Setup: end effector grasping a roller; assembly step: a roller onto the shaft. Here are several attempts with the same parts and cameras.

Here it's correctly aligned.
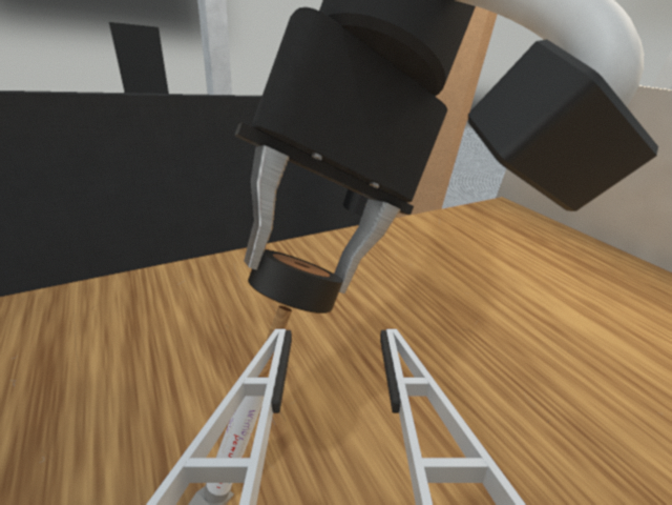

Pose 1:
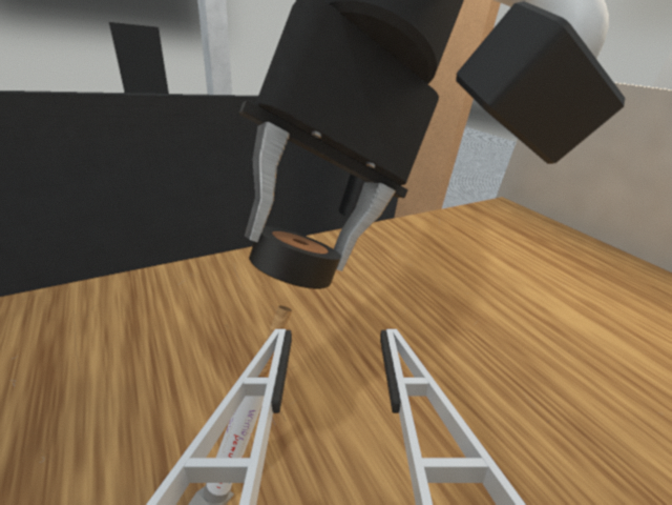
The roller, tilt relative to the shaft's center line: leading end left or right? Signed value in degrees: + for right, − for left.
1
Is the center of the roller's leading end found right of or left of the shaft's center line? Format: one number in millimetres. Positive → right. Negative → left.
-4.5
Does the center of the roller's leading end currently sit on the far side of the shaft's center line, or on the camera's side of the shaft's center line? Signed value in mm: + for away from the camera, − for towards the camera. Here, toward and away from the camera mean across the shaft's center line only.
8.7
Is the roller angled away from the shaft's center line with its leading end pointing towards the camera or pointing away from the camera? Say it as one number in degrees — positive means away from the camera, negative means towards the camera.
7
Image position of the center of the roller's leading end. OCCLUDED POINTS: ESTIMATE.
(290, 270)

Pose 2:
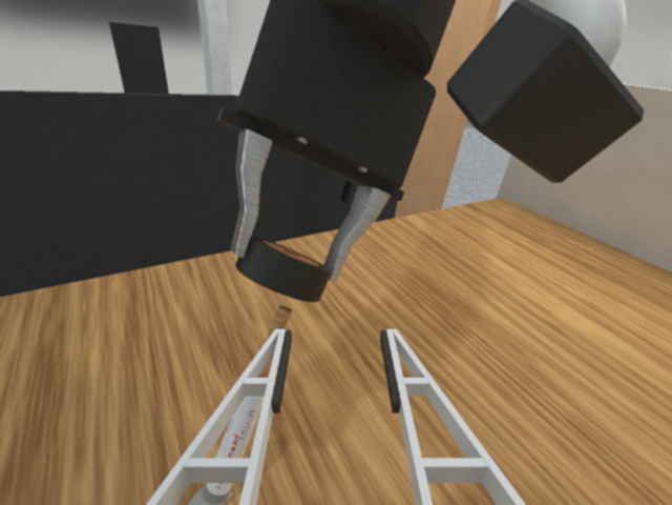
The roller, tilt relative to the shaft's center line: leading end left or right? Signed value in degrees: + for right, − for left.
-3
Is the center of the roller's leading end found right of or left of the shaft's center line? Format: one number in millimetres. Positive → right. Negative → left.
-8.1
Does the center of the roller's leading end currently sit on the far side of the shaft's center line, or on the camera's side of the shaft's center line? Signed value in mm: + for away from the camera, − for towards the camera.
-1.8
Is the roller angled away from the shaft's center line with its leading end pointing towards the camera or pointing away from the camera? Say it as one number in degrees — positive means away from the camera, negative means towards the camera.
-2
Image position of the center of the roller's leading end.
(278, 283)

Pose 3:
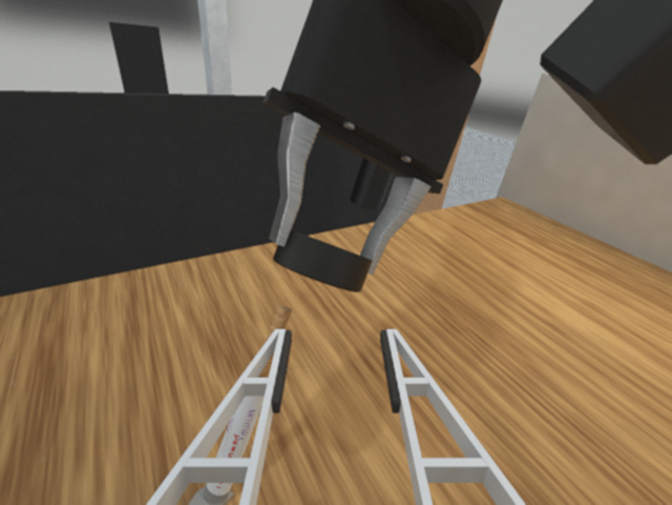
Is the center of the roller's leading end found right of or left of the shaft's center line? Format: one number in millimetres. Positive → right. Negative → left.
9.1
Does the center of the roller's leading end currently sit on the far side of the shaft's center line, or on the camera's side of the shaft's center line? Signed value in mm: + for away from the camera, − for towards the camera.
-8.3
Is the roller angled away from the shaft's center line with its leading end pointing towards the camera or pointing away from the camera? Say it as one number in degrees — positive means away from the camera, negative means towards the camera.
-3
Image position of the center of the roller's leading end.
(316, 275)

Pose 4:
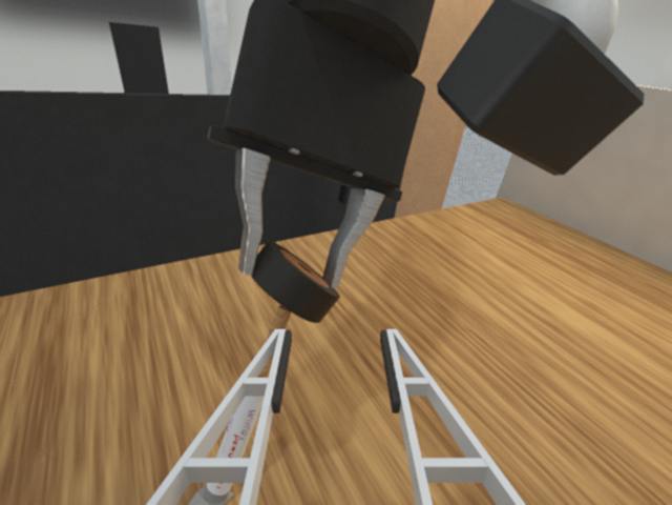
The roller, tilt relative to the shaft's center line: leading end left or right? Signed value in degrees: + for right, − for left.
-18
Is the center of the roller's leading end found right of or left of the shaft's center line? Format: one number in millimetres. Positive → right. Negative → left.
-3.0
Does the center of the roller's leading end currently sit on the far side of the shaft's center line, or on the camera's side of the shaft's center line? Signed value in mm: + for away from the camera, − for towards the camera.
-3.0
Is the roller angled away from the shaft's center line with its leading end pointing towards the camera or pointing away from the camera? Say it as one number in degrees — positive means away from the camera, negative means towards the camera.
-1
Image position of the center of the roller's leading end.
(284, 294)

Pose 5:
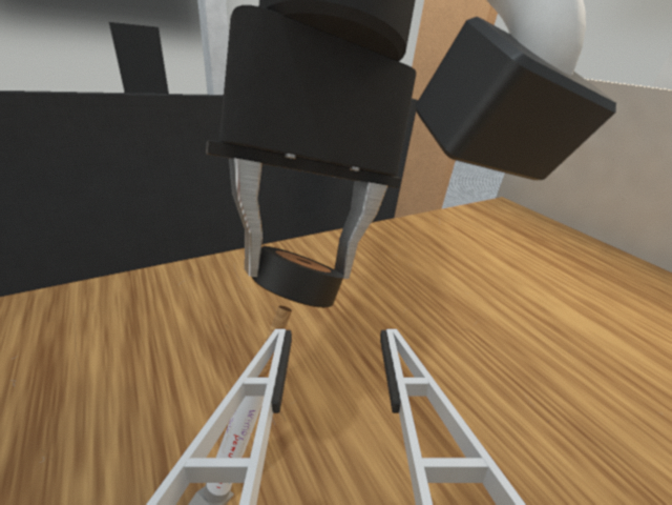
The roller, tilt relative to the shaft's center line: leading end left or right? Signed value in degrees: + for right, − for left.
0
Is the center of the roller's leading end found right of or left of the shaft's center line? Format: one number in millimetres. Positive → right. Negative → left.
0.3
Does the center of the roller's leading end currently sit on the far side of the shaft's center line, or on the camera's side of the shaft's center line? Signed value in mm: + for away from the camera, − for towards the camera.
5.9
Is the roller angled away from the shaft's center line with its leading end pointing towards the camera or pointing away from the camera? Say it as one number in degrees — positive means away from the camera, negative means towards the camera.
0
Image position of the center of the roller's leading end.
(292, 290)

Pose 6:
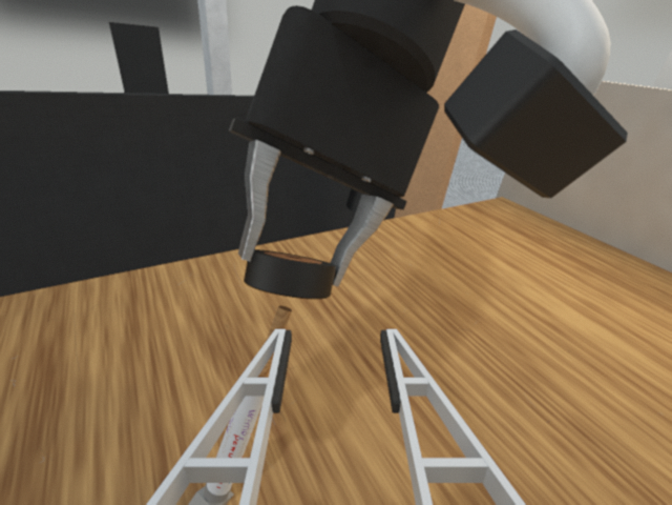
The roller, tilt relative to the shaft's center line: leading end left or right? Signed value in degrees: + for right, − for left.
10
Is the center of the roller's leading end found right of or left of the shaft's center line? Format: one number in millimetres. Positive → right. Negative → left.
-2.5
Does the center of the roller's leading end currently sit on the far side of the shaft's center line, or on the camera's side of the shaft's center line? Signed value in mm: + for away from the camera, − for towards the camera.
3.9
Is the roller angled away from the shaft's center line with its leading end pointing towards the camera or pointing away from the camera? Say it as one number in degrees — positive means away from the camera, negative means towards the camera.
-3
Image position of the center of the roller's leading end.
(287, 288)

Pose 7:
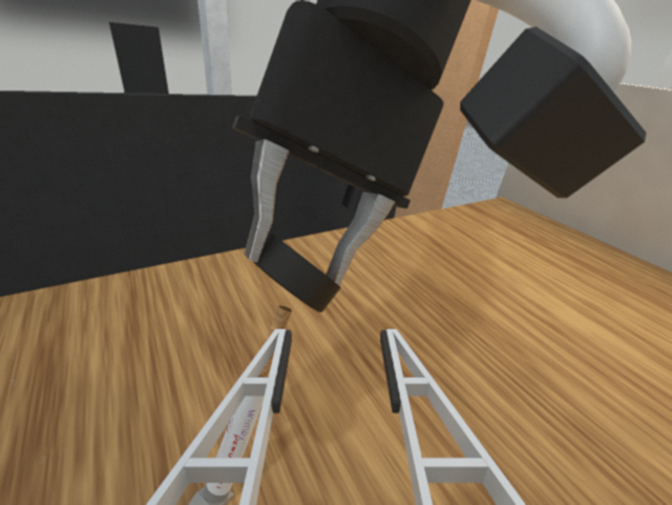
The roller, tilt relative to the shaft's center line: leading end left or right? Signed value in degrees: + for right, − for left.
-18
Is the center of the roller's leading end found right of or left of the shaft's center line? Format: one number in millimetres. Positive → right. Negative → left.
-3.4
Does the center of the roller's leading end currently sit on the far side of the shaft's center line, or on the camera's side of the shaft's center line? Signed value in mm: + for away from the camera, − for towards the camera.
1.5
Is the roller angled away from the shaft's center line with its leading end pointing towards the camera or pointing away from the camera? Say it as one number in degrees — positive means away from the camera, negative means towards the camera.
-8
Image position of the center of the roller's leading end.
(286, 286)
